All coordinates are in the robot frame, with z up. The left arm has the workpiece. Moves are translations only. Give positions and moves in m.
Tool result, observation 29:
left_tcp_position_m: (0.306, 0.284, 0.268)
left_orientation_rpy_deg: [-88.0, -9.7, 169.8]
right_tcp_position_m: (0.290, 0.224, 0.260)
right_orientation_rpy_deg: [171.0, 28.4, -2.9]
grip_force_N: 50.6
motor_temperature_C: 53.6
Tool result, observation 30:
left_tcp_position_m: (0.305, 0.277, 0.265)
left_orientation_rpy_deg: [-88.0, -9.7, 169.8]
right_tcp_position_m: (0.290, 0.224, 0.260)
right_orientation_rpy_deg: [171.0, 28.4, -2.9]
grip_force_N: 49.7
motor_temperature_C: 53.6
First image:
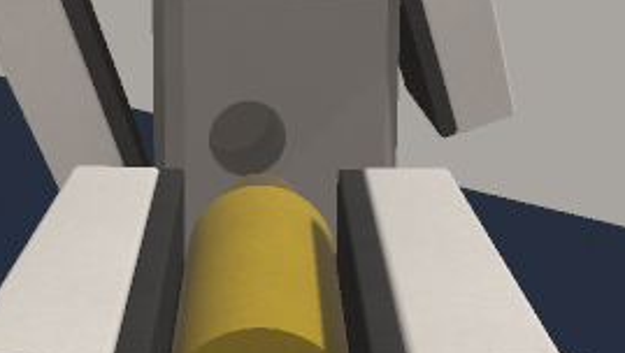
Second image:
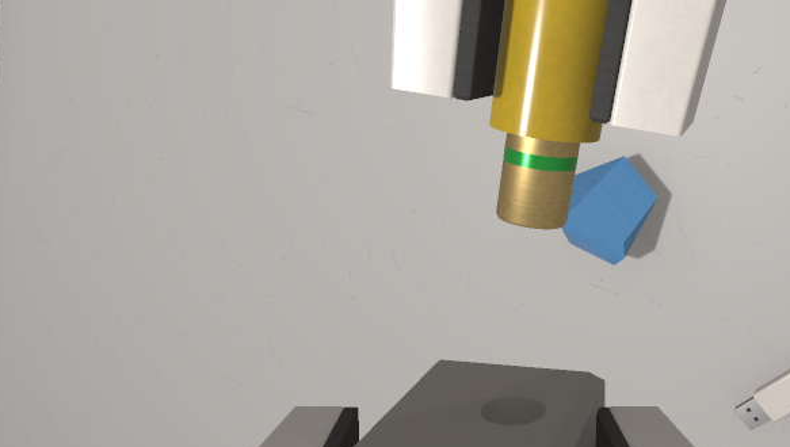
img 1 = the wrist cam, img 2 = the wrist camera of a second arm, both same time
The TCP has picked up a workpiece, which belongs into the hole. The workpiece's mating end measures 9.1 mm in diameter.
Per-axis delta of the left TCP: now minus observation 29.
(-0.001, -0.007, -0.003)
